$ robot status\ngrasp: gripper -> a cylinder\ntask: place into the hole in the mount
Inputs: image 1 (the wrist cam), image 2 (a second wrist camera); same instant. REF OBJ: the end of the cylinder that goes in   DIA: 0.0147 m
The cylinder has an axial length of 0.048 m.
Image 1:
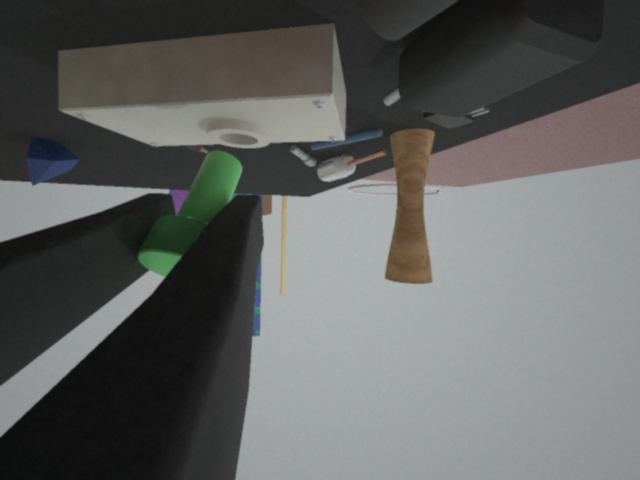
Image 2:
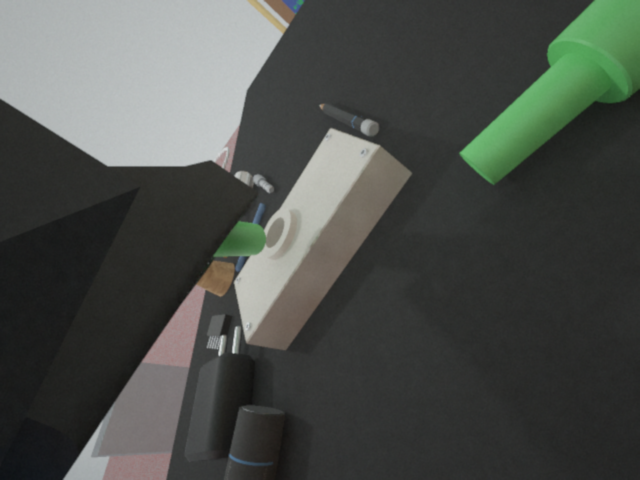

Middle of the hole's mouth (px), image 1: (239, 139)
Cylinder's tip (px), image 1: (224, 164)
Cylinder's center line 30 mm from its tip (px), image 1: (198, 224)
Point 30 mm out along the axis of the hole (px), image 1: (238, 203)
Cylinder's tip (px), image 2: (252, 239)
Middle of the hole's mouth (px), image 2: (274, 232)
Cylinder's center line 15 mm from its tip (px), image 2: (229, 238)
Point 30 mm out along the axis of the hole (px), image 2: (221, 209)
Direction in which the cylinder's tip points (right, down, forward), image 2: [0.40, 0.07, 0.91]
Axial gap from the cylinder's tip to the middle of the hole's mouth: 0.0155 m
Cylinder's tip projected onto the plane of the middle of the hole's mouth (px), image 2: (280, 250)
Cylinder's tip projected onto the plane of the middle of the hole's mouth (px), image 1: (224, 126)

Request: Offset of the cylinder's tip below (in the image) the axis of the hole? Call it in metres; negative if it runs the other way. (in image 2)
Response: 0.0075

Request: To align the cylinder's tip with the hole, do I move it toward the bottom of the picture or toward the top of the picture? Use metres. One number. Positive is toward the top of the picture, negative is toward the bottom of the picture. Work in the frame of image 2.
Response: 0.0075

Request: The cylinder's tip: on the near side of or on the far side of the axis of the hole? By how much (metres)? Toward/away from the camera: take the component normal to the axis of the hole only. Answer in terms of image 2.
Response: Near side, 0.0151 m

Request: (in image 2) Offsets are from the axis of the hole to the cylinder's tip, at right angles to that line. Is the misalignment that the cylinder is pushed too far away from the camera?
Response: No

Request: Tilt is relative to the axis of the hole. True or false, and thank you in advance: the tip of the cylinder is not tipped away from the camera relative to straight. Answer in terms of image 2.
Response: False

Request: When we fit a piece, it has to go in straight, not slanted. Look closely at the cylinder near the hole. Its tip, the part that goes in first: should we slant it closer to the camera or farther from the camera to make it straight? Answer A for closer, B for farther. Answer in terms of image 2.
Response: A

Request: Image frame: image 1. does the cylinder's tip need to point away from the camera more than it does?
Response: no

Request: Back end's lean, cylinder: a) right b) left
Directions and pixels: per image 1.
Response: b
